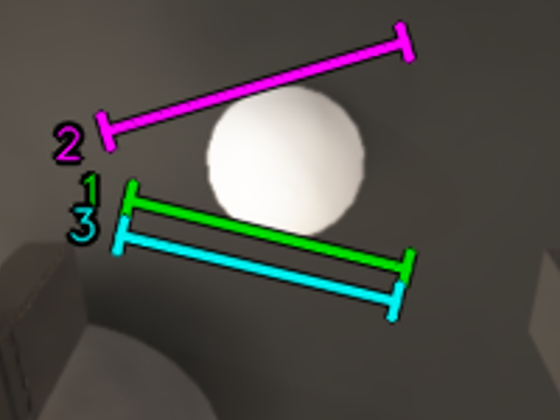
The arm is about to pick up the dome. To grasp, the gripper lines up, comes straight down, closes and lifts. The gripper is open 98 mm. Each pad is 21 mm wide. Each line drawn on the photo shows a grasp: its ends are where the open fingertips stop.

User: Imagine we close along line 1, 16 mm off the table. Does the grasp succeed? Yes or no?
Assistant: No
